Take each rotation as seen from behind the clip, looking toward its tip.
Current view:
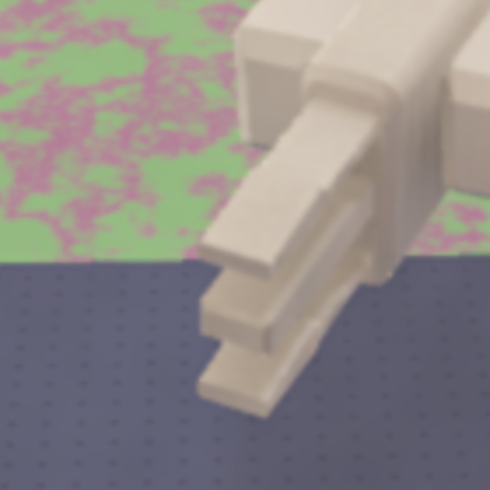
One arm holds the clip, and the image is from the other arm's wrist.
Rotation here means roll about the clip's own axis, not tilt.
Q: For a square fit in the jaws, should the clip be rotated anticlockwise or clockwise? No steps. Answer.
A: clockwise
